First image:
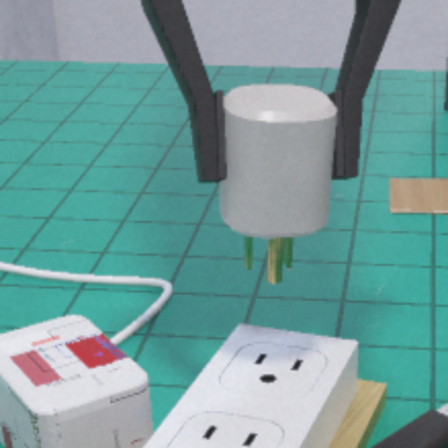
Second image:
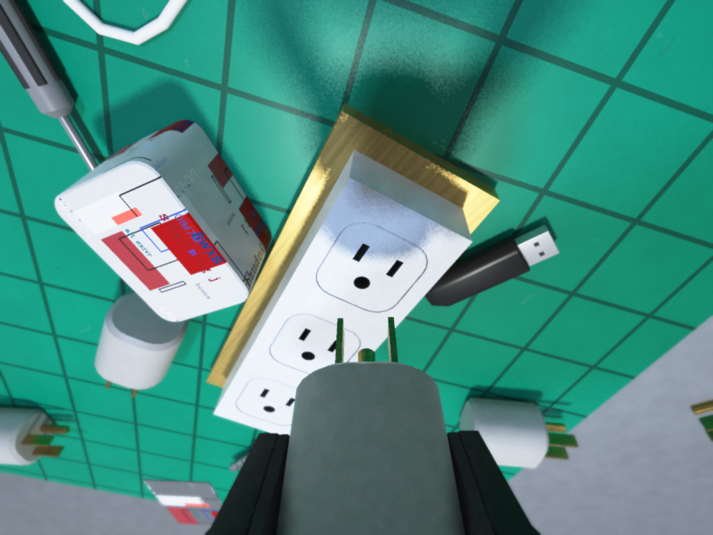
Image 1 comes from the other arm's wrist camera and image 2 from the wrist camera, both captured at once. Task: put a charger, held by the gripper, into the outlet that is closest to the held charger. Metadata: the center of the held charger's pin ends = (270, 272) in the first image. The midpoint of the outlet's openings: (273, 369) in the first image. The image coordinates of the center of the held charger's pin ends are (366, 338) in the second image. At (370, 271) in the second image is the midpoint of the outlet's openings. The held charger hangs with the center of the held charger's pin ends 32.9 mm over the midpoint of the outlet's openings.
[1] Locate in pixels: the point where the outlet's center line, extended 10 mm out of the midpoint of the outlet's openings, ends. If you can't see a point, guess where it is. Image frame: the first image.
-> (273, 342)

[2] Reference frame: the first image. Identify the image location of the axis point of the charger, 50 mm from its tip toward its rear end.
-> (278, 113)

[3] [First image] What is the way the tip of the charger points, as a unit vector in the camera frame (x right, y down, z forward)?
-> [-0.06, 0.83, 0.56]

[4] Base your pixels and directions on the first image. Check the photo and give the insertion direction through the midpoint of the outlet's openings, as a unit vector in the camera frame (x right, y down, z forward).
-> [0.01, 0.83, 0.56]

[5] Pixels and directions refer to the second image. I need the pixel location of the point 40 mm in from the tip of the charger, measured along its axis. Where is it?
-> (369, 501)

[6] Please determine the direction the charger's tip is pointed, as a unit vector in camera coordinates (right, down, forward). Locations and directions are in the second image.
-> [0.00, -0.63, 0.78]

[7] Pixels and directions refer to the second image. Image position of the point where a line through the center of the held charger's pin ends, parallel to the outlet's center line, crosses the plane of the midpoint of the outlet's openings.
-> (370, 262)

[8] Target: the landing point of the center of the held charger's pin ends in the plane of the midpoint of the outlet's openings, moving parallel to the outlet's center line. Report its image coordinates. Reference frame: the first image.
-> (272, 364)

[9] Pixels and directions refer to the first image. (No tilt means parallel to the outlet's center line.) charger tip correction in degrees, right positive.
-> 3.6

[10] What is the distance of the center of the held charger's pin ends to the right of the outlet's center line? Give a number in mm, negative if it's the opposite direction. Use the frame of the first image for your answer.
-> -0.6

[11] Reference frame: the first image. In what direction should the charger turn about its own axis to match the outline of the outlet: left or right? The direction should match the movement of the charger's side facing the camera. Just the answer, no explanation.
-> left

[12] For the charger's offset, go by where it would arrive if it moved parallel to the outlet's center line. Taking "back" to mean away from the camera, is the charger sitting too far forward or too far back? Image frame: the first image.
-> too far back

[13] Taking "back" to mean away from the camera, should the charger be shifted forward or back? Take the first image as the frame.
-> forward

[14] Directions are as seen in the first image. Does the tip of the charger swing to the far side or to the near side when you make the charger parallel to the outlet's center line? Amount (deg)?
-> near side, 0.3°

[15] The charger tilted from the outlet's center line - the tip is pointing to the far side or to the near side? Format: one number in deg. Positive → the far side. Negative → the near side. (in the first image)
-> +0.3
